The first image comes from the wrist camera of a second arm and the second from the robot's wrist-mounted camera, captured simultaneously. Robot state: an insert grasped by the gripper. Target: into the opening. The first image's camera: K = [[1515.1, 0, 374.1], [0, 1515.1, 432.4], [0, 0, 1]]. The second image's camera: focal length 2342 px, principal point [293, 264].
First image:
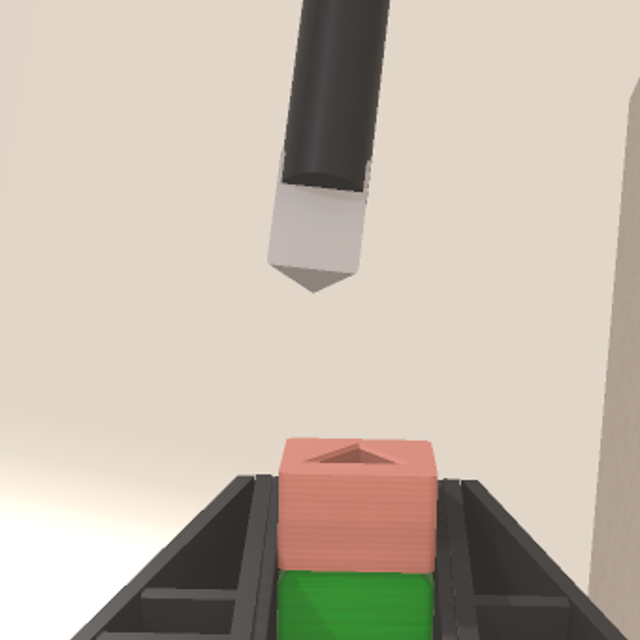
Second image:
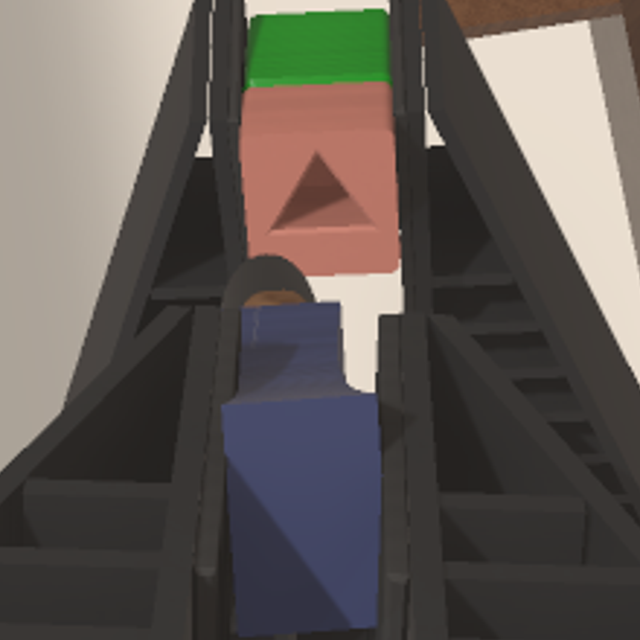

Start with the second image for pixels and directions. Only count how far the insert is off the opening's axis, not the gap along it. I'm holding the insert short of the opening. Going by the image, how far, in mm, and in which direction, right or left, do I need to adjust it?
4.3 mm, right
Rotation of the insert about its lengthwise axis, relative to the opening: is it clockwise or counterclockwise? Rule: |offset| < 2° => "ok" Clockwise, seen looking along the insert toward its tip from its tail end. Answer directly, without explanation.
ok
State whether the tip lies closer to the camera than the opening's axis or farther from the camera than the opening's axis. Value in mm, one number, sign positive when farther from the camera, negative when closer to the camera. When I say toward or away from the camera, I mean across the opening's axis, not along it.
0.2
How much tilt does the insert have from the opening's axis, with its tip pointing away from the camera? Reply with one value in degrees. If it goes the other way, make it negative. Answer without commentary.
25
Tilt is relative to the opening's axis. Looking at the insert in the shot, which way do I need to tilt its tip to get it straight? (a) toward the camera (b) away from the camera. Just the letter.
a
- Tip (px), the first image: [312, 277]
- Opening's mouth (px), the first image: [358, 456]
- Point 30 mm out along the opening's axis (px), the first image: [366, 111]
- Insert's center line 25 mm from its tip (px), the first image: [344, 17]
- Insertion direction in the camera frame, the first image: [-0.02, 0.98, 0.20]
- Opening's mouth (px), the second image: [321, 205]
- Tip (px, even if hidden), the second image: [266, 307]
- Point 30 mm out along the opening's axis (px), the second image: [317, 410]
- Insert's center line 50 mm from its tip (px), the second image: [292, 441]
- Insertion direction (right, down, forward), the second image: [0.02, -0.55, 0.83]
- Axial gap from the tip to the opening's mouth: 15.8 mm
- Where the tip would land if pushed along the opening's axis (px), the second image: [271, 205]
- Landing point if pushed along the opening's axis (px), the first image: [309, 454]
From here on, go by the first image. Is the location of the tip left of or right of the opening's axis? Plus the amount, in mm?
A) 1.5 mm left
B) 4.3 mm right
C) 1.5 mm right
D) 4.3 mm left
D
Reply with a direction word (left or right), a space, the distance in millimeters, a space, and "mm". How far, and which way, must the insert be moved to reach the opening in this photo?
right 4.3 mm
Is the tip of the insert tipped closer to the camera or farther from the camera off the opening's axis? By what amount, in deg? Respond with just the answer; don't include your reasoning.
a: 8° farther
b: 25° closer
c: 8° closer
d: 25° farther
b
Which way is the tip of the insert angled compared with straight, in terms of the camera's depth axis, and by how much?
Toward the camera, 25°
